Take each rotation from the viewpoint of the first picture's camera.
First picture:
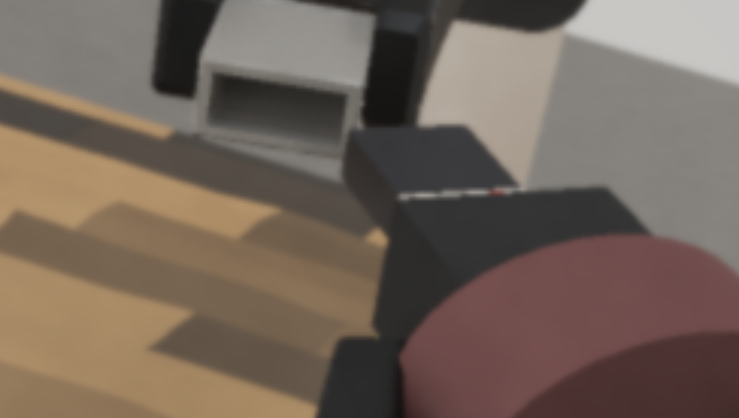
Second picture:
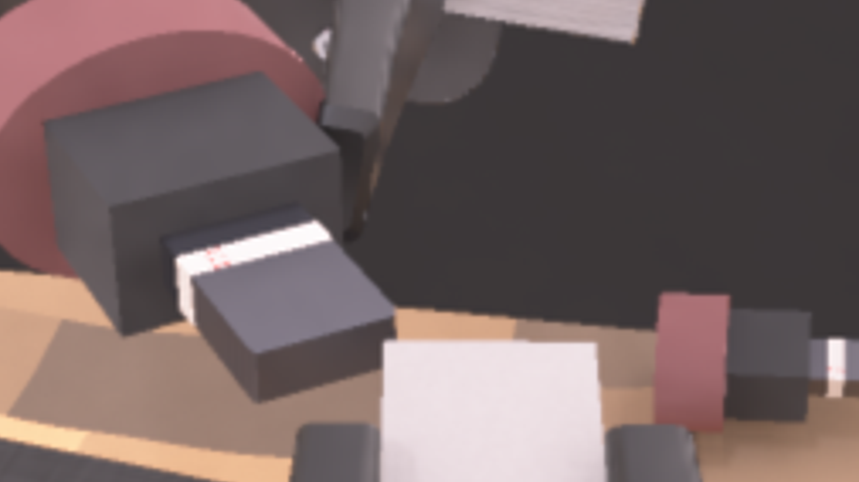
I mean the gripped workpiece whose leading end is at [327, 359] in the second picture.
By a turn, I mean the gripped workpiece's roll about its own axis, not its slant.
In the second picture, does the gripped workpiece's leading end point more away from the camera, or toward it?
Toward
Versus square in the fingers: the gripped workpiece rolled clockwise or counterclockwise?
Clockwise
